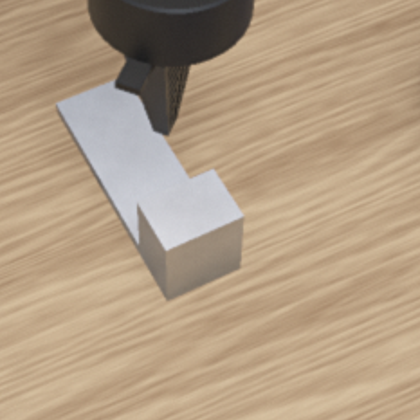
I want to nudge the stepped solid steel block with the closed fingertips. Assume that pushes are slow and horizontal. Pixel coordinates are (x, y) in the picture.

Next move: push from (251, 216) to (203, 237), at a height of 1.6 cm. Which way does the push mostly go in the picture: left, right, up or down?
left

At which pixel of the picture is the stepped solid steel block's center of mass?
(168, 207)

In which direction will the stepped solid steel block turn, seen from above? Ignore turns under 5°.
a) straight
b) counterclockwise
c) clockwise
c
